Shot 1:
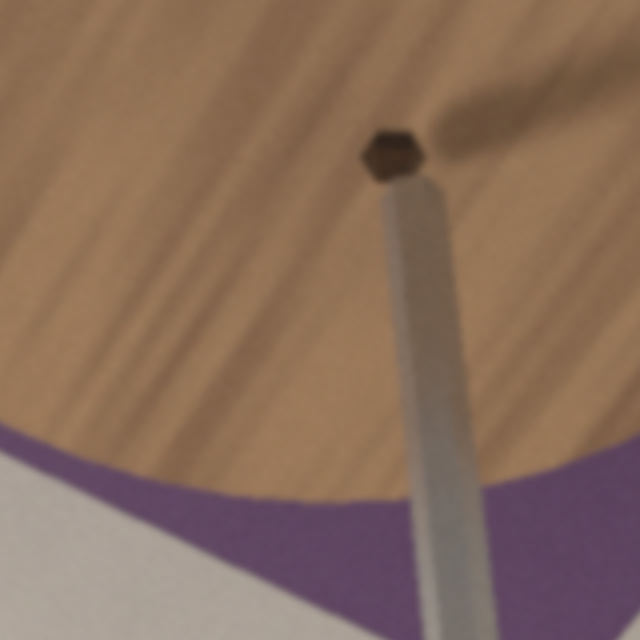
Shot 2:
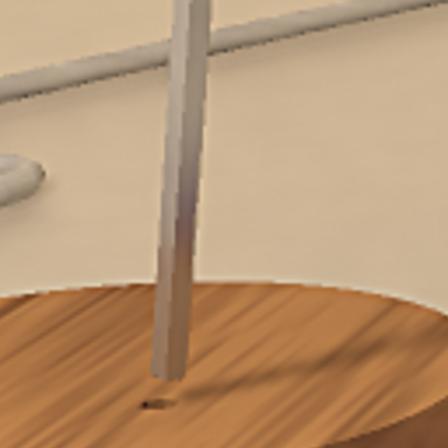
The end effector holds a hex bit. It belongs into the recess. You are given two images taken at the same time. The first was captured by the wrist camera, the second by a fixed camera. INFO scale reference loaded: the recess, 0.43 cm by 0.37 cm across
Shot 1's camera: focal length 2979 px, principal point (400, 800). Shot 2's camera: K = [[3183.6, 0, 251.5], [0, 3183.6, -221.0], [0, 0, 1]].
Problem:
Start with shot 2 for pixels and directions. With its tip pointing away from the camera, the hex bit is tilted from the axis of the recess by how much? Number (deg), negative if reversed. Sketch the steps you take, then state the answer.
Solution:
If it were straight, the hex bit would be seen about 75° from end-on
It's seen about 59° from end-on
Its rear end leans 75 - 59 = 16° nearer to the camera, so its tip points further from the camera
Final answer: 16
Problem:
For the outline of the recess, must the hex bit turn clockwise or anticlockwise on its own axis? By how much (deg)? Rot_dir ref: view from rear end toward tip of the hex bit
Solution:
11° clockwise
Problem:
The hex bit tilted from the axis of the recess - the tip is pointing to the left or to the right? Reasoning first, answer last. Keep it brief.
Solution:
Tip at (168, 372)
30 mm back along its center line: (186, 107)
If it were straight, that would be at (146, 81)
The difference has a component of 37.4 px to the right
At about 10.04 px/mm, that's 37.4 / 10.04 = 3.7 mm
Its rear end leans asin(3.7 / 30) = 7° that way, so its tip points to the left
Final answer: left
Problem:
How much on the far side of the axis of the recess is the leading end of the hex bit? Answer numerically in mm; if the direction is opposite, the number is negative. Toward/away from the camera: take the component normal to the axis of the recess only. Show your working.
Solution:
Shot 2: tip at (168, 372), recess at (159, 404)
Shot 1: tip at (412, 193), recess at (393, 157)
Let g be the gap along the axis, d the offset away from shot 2's camera, and s the offset to the right in shot 2
s ≈ 1.2 mm
In shot 2 it looks 3.0 mm out along the axis: 0.97 g + 0.26 d = 3.0
In shot 1 it looks 2.1 mm out along the axis: 0.47 g - 0.87 d + 0.13 s = 2.1
Solving: g = 3.2 mm, d = -0.5 mm
Final answer: -0.5
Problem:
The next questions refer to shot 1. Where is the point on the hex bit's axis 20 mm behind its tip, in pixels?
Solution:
(440, 448)
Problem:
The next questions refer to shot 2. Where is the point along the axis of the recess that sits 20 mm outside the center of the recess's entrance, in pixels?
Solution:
(143, 210)
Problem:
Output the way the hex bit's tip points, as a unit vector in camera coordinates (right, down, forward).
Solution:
[-0.07, 0.94, 0.35]
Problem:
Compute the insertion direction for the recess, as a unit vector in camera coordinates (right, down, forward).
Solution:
[0.07, 0.99, 0.07]
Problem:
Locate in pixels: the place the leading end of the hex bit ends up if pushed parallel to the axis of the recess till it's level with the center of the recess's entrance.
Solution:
(171, 404)
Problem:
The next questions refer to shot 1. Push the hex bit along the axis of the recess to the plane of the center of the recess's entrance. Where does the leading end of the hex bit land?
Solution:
(412, 167)
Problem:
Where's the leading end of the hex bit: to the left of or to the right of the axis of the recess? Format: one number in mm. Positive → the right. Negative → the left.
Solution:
1.1
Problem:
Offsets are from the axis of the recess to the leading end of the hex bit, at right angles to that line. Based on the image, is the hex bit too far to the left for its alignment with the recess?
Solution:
No
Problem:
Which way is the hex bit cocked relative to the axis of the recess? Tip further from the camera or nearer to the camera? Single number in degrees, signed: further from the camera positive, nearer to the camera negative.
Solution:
-17
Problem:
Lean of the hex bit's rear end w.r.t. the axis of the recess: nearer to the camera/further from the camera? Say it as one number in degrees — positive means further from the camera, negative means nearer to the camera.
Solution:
17
